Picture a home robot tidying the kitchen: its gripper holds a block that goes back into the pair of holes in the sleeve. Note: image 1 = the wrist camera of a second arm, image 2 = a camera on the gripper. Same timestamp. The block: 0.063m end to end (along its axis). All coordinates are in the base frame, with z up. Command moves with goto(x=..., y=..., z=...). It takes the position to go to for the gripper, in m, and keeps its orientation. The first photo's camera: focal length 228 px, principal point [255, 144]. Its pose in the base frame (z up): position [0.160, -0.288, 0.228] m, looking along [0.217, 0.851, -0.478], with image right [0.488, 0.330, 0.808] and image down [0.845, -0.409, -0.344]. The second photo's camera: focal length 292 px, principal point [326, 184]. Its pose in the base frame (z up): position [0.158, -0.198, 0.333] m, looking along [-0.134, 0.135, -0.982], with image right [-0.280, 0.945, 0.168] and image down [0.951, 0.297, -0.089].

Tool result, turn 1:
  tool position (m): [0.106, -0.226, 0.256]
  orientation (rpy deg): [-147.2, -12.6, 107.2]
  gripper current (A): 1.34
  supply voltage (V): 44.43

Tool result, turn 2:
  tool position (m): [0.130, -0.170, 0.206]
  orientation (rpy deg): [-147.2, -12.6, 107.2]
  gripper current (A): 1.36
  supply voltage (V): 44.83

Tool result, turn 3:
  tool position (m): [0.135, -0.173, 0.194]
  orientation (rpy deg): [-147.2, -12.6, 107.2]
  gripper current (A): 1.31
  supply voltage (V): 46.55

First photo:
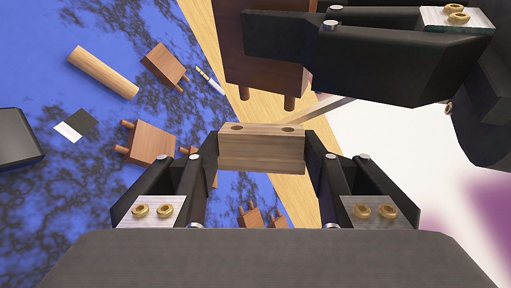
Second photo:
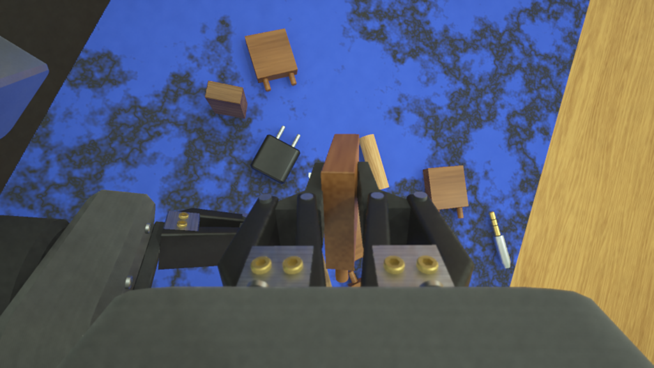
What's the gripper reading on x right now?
0.135 m
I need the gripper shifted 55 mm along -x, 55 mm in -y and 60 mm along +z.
goto(x=0.080, y=-0.228, z=0.254)
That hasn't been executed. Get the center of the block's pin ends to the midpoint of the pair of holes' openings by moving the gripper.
goto(x=0.145, y=-0.188, z=0.190)
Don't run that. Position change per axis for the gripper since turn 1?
[0.029, 0.053, -0.062]
